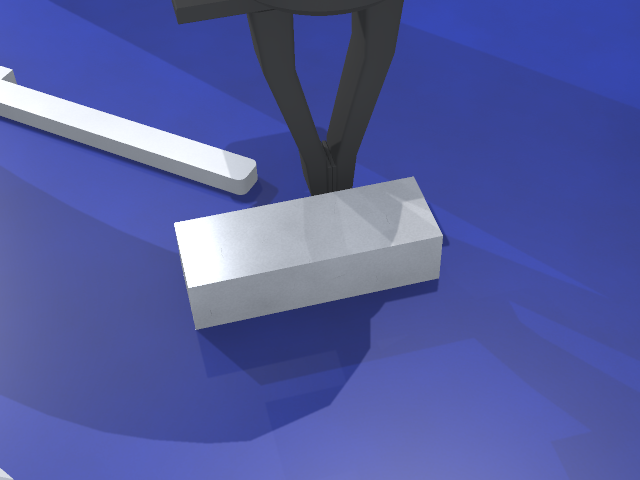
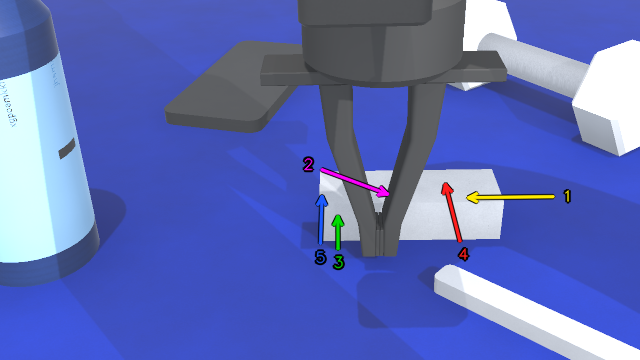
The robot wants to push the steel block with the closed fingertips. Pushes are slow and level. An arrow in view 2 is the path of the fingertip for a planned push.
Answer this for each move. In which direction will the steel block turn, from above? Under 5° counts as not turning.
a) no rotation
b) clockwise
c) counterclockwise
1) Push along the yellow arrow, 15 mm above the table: a
